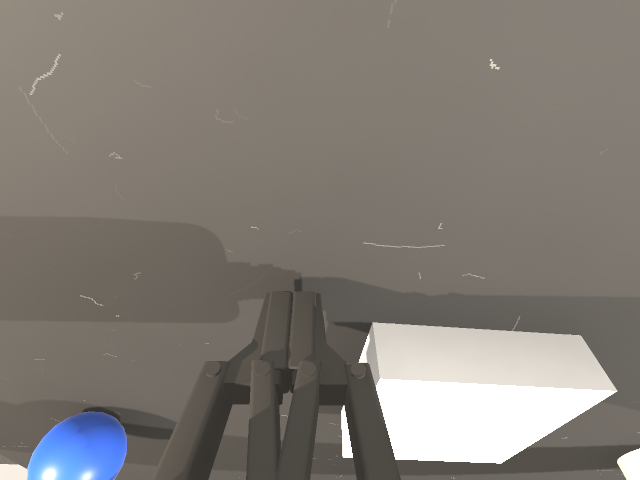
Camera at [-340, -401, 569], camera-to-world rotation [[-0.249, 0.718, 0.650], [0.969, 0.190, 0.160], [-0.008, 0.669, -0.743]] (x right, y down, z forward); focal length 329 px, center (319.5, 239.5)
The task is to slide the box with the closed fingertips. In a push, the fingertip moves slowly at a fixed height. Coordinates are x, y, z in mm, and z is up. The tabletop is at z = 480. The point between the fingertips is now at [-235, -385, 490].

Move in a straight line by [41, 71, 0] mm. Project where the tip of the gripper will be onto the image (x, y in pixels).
[414, 375]

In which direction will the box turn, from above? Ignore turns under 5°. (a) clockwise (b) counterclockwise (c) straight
a

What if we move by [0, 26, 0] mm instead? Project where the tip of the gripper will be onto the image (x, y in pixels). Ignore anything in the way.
[357, 315]

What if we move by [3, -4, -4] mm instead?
[284, 300]

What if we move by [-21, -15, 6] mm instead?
[260, 276]
